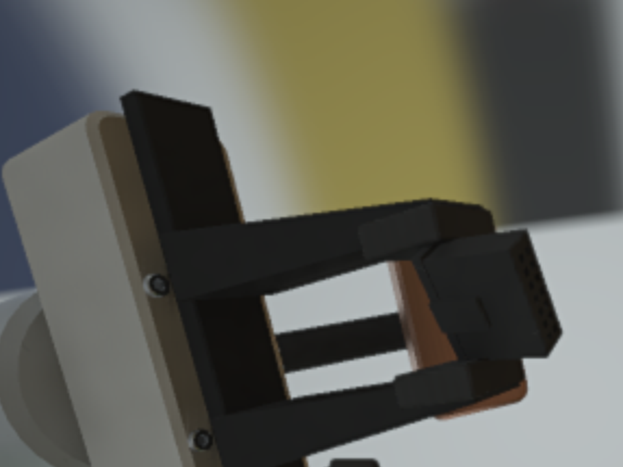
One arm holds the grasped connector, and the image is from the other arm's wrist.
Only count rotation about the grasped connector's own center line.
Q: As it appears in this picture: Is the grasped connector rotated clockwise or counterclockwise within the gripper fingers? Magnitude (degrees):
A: 27 deg counterclockwise

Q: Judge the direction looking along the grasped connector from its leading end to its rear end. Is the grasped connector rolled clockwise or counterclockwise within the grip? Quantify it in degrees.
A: 27 deg counterclockwise

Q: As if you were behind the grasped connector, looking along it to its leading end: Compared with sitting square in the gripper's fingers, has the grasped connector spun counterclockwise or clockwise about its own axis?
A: Clockwise
